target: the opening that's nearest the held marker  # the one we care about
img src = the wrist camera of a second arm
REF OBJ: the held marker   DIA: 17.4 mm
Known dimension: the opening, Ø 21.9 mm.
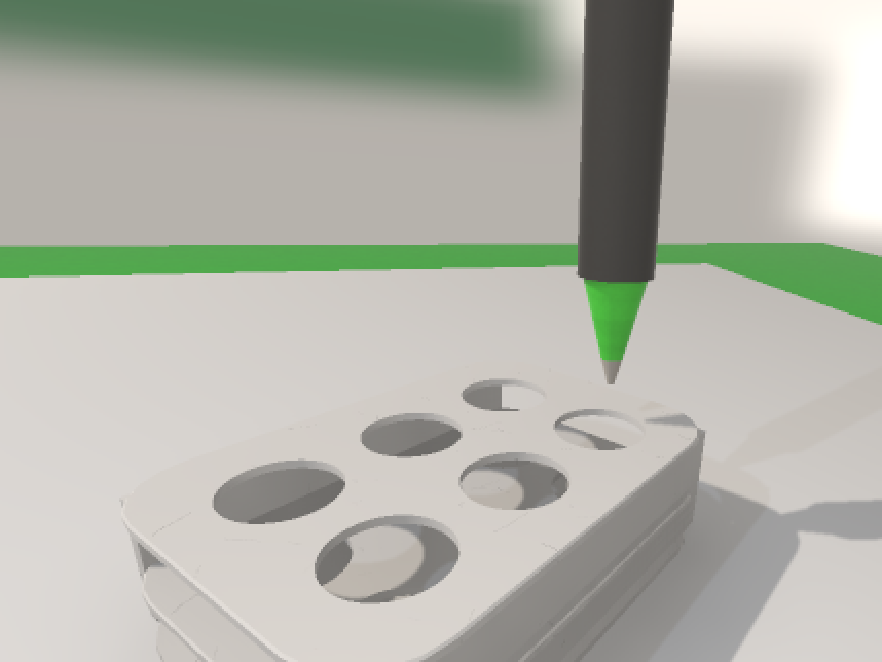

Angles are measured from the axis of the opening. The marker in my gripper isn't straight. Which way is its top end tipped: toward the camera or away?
Away from the camera.

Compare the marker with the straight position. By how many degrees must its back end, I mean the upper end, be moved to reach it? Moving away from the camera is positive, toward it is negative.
-2.1°

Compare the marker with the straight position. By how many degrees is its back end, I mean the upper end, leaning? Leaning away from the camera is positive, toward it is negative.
+2.1°

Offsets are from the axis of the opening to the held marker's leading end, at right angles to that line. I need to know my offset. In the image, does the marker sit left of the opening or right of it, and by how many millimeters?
Right of it, 1.7 mm

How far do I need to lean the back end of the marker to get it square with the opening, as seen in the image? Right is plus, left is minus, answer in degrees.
1.5°

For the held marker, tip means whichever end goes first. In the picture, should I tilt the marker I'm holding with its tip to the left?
Yes

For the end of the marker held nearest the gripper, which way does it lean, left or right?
left

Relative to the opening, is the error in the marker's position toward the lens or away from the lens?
Away from the lens

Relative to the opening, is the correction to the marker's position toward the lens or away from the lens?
Toward the lens
